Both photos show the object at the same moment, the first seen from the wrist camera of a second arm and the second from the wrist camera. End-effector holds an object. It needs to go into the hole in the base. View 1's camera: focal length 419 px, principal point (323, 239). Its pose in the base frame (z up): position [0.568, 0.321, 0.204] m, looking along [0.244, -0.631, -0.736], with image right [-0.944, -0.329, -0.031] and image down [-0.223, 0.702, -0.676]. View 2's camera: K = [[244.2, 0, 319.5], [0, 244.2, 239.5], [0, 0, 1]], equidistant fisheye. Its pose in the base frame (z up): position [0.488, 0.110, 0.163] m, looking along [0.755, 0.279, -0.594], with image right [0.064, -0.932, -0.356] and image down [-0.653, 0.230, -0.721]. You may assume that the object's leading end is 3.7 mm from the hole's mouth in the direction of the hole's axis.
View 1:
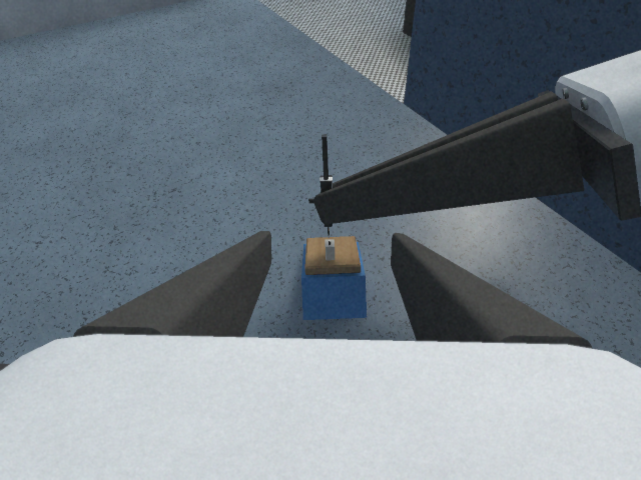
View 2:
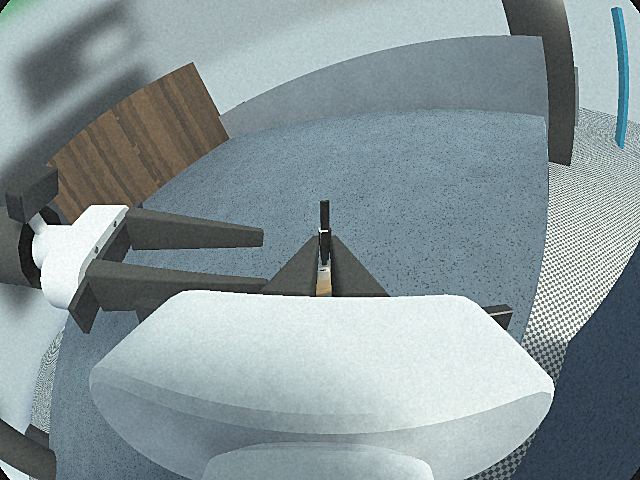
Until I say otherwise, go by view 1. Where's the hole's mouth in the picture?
(329, 243)
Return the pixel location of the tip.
(328, 236)
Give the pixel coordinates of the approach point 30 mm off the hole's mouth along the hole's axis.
(328, 193)
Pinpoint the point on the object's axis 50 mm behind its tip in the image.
(324, 150)
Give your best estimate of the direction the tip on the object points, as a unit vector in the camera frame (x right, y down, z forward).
[0.05, 0.90, 0.44]
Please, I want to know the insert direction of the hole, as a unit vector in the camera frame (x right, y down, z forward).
[0.04, 0.91, 0.42]
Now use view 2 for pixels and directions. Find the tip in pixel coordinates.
(324, 266)
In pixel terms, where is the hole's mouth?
(323, 270)
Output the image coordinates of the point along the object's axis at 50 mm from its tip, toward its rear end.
(324, 211)
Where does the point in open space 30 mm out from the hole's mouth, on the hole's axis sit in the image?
(324, 239)
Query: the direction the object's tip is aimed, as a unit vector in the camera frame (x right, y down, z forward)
[0.01, 0.84, 0.55]
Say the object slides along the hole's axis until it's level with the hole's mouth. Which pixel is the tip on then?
(324, 269)
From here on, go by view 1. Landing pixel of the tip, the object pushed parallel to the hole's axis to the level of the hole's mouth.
(328, 242)
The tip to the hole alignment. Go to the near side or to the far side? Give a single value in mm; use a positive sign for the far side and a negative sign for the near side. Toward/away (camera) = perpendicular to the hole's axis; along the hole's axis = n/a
-1.1
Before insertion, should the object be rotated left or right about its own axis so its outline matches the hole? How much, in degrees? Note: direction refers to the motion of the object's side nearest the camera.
Unclear from this view: somewhere between 23.0° left and 18.0° right. I'd look again from closer, or from another side.
